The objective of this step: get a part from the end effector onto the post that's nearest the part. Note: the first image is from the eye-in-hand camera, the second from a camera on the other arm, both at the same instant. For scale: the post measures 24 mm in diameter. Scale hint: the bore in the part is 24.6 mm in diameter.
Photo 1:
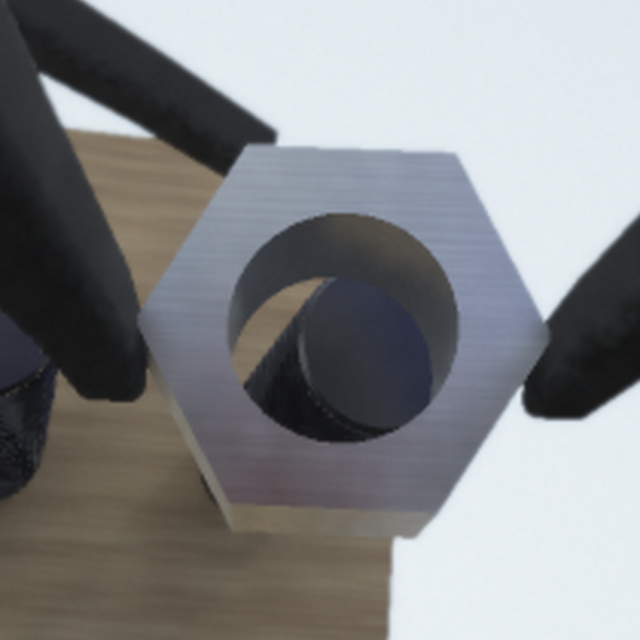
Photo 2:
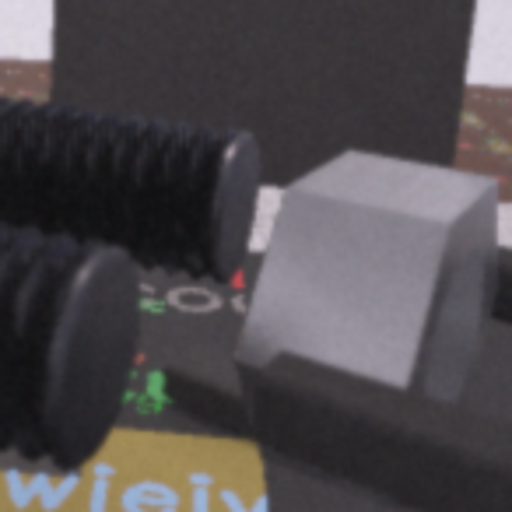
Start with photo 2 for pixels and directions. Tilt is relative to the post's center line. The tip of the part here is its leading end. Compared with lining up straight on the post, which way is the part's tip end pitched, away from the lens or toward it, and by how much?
Away from the lens, 10°
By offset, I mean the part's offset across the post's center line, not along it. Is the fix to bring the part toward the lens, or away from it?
Away from the lens, 6.4 mm.
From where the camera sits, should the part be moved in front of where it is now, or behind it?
behind
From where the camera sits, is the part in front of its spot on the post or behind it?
in front
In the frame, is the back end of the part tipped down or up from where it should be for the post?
down
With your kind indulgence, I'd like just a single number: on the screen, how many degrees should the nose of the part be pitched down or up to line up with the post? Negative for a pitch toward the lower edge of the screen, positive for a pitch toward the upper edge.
-4°
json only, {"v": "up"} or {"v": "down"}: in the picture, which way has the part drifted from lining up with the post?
{"v": "down"}
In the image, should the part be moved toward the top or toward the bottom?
Top
